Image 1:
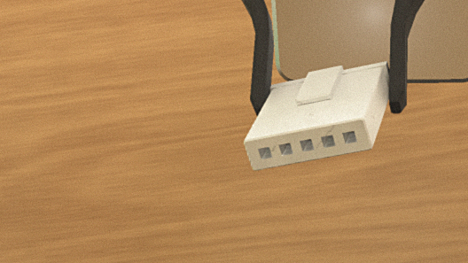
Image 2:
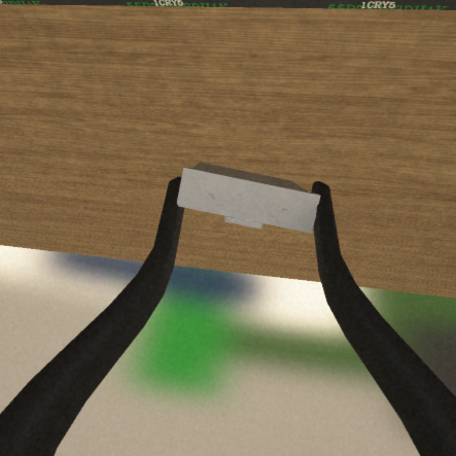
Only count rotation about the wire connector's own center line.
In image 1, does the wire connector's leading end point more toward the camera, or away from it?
toward
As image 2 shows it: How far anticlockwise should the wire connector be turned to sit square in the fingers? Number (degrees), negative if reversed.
9.9
